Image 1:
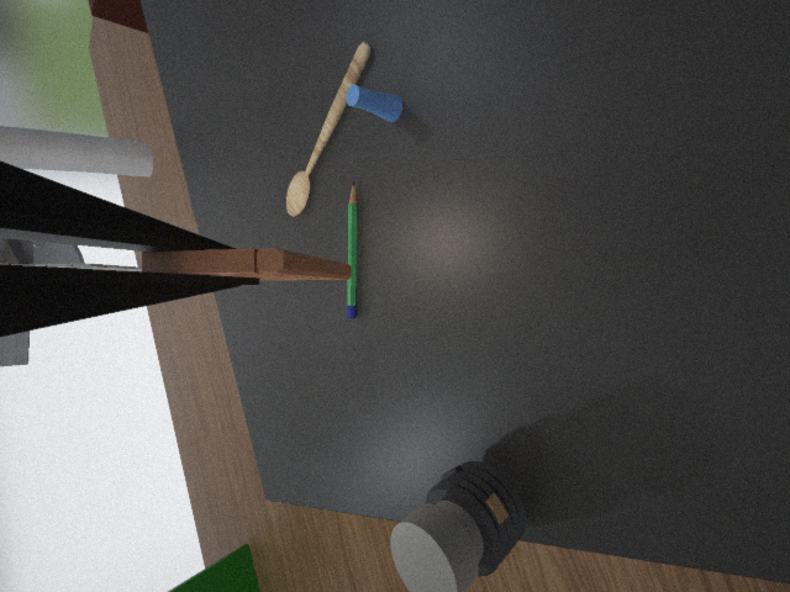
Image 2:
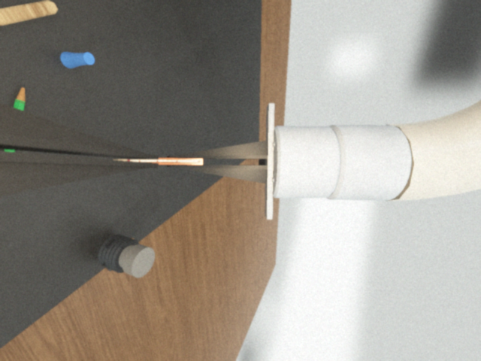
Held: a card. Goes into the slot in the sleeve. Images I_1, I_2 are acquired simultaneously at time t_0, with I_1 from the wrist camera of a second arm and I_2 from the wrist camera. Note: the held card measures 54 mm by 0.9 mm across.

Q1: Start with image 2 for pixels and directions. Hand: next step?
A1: It's lined up and straight, so guide it straight in.
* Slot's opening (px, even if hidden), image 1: (211, 269)
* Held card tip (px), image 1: (161, 269)
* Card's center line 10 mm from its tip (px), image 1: (139, 270)
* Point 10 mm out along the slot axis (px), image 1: (187, 269)
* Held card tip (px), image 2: (168, 161)
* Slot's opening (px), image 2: (171, 161)
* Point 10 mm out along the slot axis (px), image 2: (170, 161)
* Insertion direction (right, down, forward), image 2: [-0.15, -0.07, 0.99]
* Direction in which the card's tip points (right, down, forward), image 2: [-0.15, -0.07, 0.99]
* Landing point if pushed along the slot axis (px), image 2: (171, 161)
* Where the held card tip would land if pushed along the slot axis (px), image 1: (211, 269)
